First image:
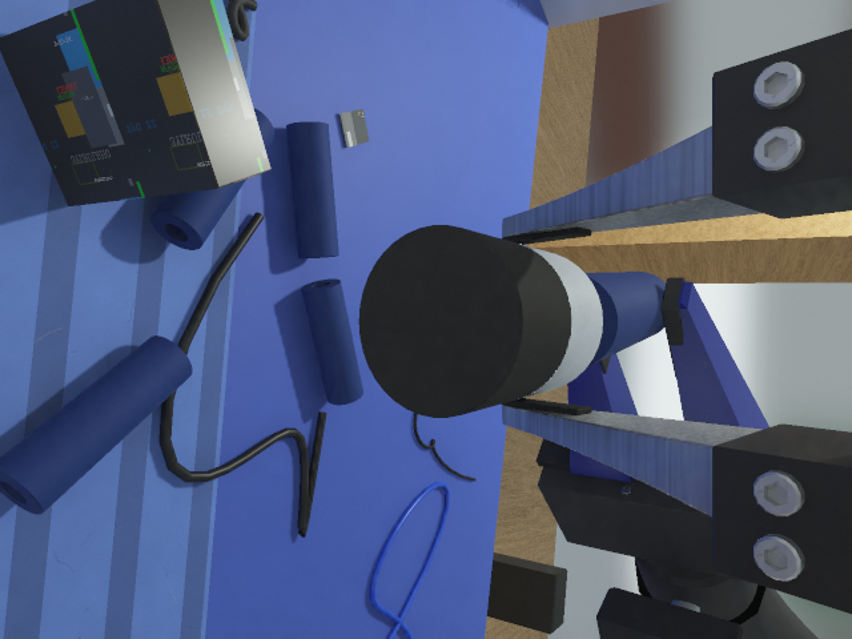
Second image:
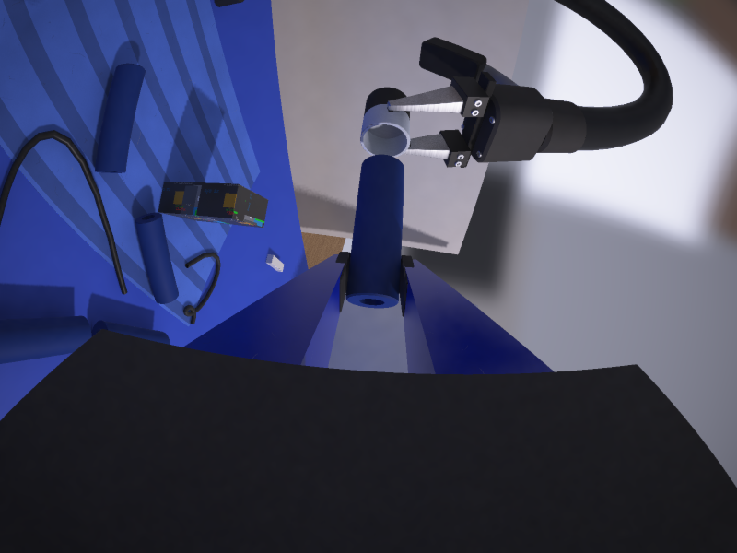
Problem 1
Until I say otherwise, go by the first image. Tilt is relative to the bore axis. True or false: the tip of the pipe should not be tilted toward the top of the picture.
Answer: False
